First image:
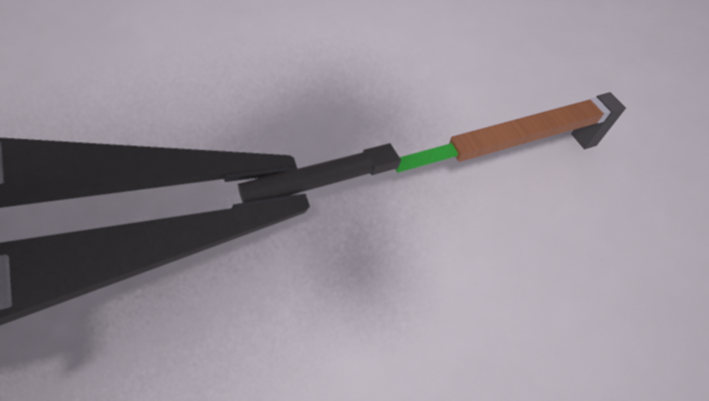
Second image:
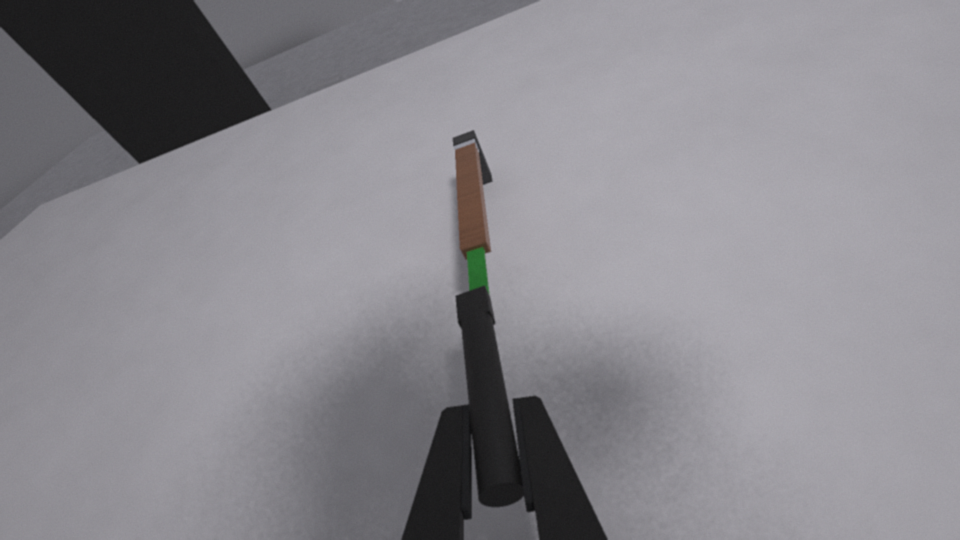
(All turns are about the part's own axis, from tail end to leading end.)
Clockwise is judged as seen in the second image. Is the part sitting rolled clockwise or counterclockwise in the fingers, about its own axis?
counterclockwise
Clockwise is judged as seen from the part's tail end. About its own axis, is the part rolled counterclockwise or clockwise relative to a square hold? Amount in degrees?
11° counterclockwise
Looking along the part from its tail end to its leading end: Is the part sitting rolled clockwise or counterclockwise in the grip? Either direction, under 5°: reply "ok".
counterclockwise
